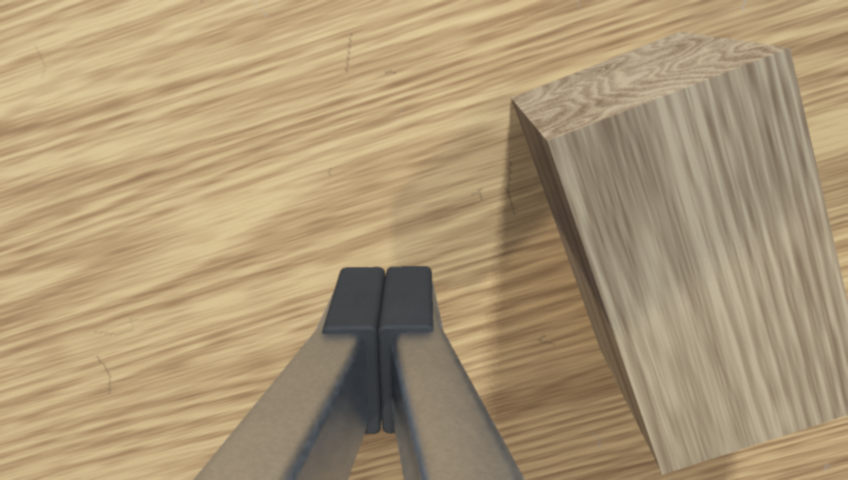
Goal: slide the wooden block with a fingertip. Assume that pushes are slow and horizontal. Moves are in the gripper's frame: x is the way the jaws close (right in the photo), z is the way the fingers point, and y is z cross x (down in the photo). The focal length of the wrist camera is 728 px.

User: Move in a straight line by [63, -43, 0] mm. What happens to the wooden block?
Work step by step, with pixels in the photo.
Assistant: The push goes from [387, 312] to [665, 128].
In the photo, it goes mostly right.
The center of mass is at [671, 235]. Projected to the push's height, it's at [654, 218].
The push's line passes above the center of mass.
Pushing right, above the center of mass, turns it clockwise.
Answer: It slides, and turns clockwise by about 45° (seen from above).
